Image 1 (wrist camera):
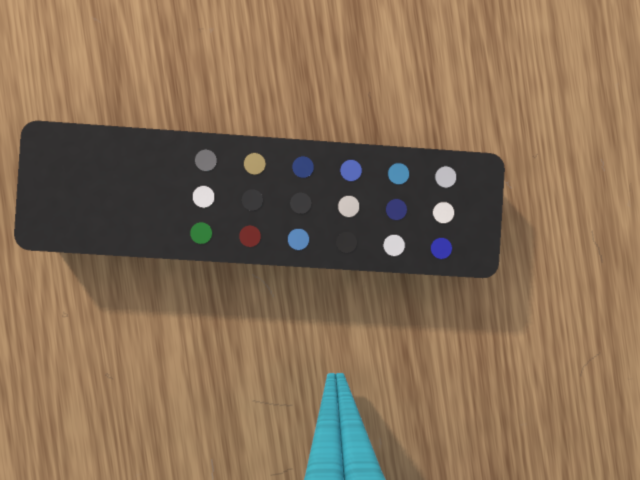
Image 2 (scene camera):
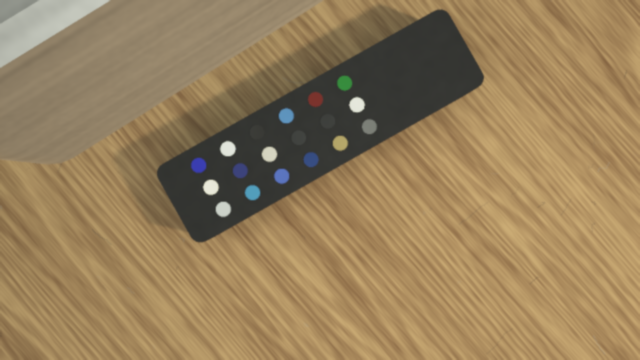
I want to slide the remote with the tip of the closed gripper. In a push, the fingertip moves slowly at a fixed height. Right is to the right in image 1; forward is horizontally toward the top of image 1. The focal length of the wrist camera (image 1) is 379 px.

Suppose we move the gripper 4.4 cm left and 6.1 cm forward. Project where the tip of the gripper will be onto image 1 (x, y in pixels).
(211, 211)

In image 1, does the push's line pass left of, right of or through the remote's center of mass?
Left of it

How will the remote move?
It slides, and turns clockwise by about 15° (seen from above).
